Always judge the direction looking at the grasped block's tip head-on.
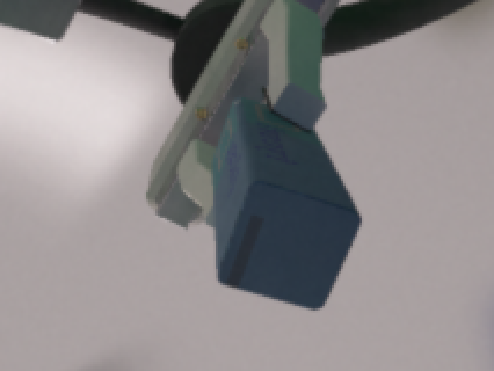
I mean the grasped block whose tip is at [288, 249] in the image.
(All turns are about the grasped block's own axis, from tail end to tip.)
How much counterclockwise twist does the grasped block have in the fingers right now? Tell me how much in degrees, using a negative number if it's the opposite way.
+11

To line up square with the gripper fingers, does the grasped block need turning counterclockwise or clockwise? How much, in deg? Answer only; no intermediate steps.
11 degrees clockwise

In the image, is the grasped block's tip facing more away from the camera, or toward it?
Toward
